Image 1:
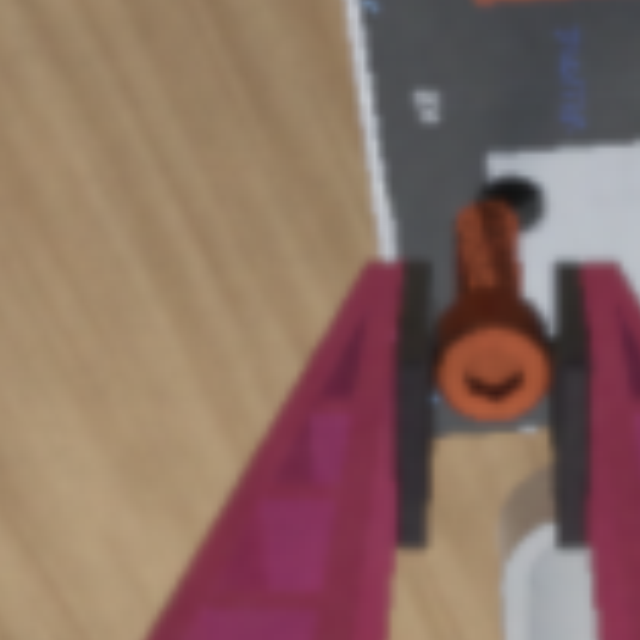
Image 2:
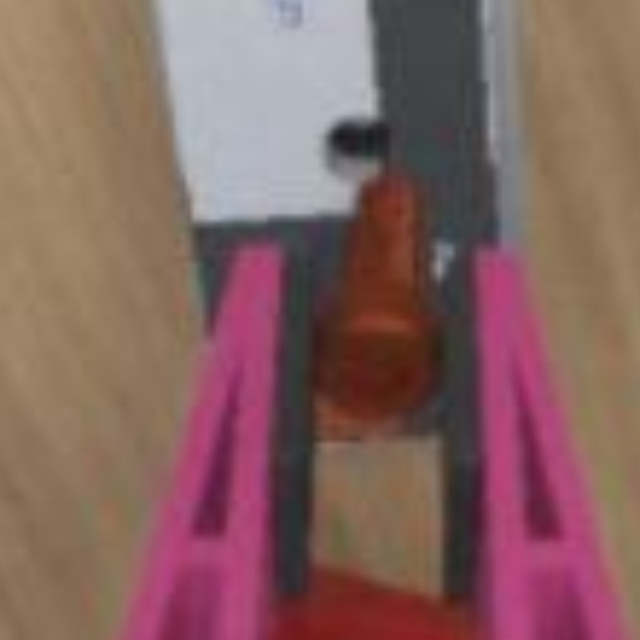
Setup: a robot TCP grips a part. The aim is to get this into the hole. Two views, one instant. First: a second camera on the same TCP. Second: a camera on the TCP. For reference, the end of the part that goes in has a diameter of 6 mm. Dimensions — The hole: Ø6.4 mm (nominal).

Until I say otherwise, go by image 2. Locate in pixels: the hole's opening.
[359, 153]
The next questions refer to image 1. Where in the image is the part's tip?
[486, 229]
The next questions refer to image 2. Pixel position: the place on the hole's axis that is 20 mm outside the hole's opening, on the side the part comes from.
[356, 264]
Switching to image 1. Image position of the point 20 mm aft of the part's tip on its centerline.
[492, 344]
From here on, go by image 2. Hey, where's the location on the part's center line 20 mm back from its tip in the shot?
[378, 338]
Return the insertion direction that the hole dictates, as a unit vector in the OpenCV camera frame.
[-0.03, -0.57, 0.82]
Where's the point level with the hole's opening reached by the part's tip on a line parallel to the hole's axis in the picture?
[386, 170]
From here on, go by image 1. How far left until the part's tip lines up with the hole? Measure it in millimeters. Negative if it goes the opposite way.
-2
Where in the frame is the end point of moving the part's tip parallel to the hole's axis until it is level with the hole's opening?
[486, 192]
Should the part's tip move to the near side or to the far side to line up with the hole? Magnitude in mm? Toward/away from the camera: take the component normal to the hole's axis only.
Far side, 2 mm
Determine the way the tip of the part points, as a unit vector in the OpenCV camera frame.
[-0.02, -0.55, 0.84]
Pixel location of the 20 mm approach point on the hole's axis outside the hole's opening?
[513, 325]
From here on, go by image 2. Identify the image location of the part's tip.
[386, 205]
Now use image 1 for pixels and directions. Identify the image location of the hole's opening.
[511, 206]
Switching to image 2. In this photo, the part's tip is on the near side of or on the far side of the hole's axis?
Far side
